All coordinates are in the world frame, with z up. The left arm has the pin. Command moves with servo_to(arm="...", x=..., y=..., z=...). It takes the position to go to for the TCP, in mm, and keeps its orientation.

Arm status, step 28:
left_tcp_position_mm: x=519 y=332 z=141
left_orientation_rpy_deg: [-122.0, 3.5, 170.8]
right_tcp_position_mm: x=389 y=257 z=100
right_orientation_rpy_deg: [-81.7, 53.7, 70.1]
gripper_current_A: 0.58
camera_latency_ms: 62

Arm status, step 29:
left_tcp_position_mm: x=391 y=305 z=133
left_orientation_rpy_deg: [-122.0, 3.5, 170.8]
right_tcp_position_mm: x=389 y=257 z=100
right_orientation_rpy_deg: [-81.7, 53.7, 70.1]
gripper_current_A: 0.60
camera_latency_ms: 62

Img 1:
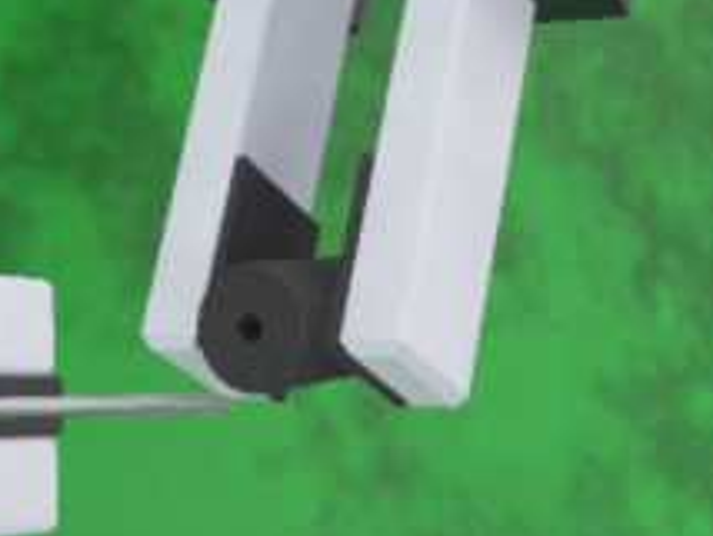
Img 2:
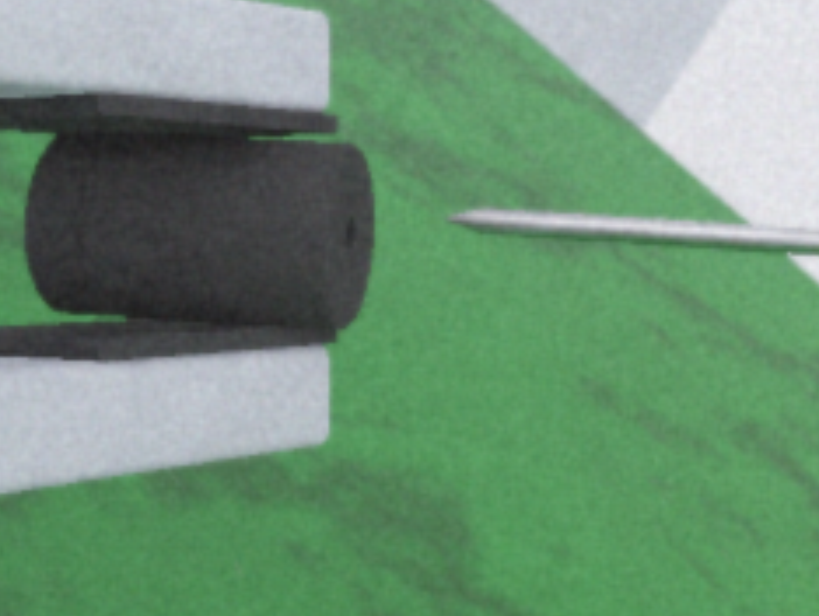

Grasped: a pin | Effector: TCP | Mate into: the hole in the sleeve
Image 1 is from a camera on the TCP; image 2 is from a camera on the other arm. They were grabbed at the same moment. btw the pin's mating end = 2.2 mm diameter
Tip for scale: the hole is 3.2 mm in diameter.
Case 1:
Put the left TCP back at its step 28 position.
servo_to(arm="left", x=519, y=332, z=141)

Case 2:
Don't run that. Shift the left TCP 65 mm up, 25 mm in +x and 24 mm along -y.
servo_to(arm="left", x=416, y=281, z=198)
